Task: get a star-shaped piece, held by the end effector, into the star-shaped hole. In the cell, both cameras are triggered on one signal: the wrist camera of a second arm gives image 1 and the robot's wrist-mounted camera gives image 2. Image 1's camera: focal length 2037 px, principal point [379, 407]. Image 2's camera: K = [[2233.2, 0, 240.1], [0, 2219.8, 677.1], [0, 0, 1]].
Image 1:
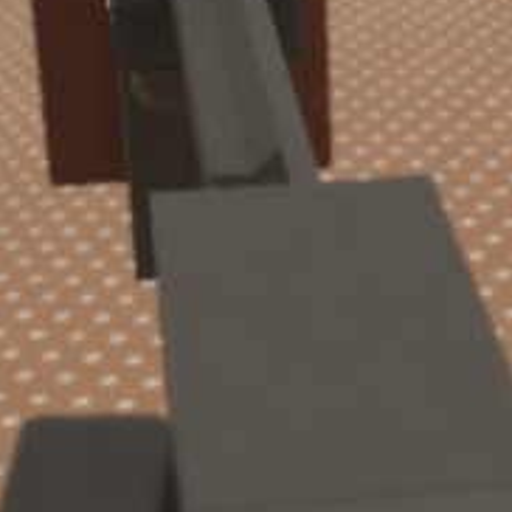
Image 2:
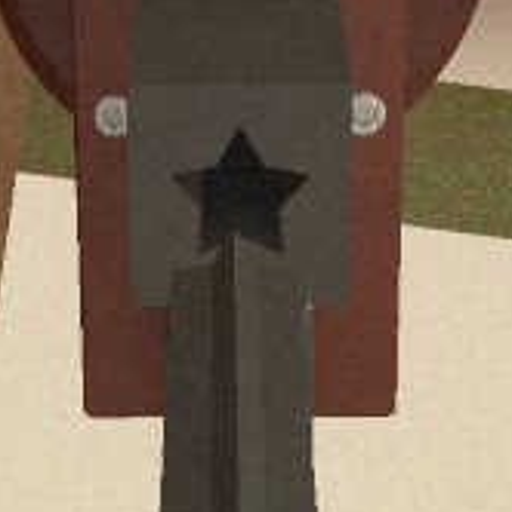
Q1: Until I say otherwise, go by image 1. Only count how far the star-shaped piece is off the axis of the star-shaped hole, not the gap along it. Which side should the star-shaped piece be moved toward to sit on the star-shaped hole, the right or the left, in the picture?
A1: right
